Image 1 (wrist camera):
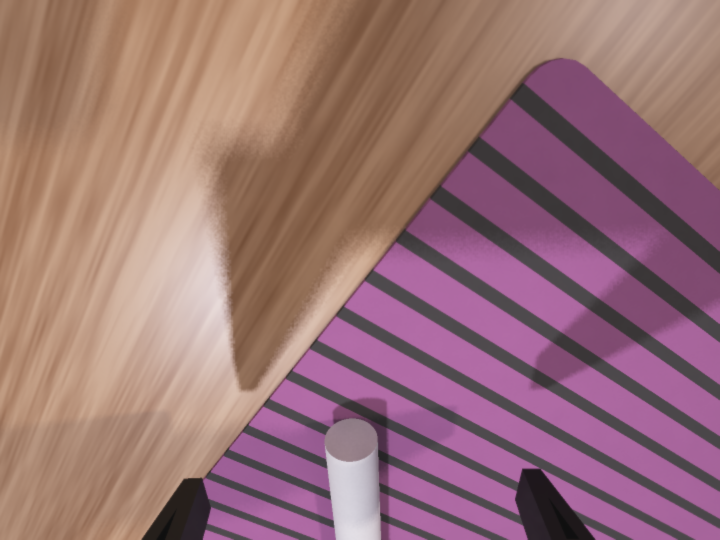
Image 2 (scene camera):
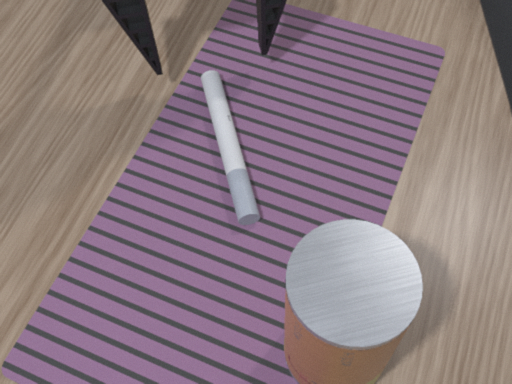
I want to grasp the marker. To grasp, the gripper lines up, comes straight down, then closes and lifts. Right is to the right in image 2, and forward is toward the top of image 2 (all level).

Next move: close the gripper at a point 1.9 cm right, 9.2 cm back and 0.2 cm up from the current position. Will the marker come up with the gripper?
No.
